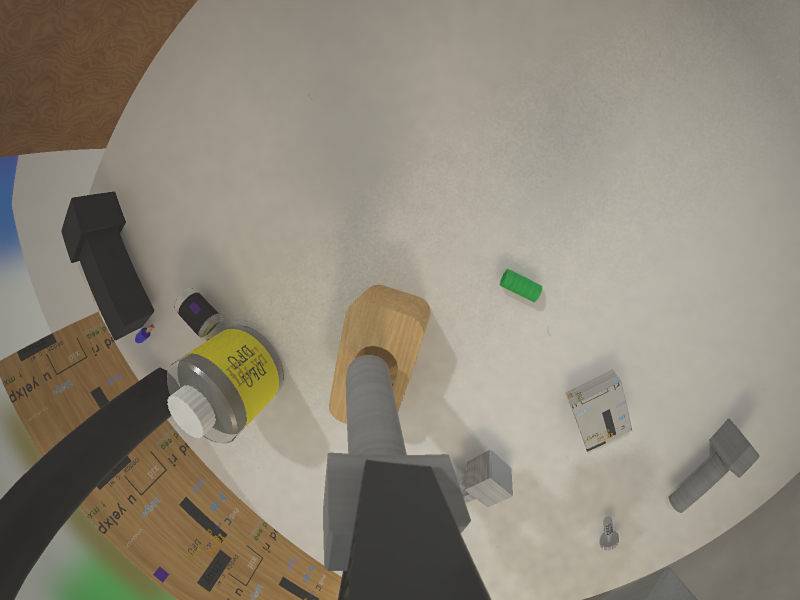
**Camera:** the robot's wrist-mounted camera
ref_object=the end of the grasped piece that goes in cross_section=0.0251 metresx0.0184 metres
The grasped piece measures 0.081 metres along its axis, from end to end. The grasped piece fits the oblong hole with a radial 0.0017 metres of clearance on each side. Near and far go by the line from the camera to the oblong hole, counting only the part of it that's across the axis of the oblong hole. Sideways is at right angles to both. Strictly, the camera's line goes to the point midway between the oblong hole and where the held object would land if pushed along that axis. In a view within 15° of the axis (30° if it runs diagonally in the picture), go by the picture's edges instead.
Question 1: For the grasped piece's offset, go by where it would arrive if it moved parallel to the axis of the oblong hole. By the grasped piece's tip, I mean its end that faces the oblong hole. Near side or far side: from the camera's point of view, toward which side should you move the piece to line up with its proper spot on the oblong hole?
Far side
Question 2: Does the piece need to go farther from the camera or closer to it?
Farther from the camera, by 5 mm.
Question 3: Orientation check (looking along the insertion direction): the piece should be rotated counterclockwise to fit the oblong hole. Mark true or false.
False
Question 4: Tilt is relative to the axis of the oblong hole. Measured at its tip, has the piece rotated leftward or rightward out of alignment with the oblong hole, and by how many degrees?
Leftward, 22°
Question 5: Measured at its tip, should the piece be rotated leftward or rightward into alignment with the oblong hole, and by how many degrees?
Rightward, 22°
